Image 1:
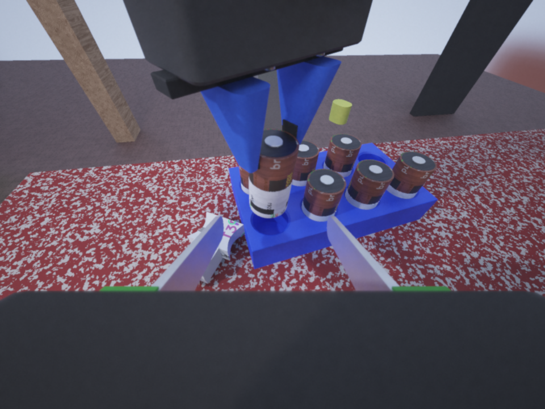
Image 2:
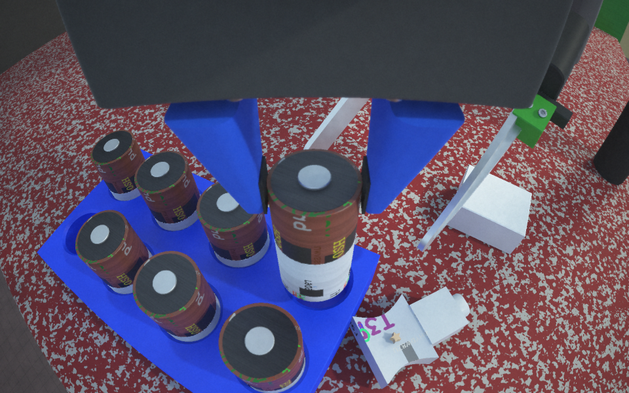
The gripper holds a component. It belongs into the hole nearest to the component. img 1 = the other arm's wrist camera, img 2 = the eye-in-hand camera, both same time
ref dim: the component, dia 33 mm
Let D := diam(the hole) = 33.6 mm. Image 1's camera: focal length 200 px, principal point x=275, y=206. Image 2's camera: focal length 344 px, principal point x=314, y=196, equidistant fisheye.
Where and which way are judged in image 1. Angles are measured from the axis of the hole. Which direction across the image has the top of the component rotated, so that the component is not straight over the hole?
Right

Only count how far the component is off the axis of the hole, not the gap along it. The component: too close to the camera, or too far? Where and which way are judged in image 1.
Too far

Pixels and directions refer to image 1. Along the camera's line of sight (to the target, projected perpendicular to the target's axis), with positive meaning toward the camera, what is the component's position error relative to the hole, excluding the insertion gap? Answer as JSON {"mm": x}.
{"mm": -4}

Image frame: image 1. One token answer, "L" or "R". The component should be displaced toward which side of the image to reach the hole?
R

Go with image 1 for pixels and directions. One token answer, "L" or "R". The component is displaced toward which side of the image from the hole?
L

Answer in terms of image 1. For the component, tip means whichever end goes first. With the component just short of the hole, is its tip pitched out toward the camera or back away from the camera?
Back away from the camera

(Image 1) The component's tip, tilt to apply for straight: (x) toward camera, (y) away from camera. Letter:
x

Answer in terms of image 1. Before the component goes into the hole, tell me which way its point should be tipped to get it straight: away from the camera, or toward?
Toward
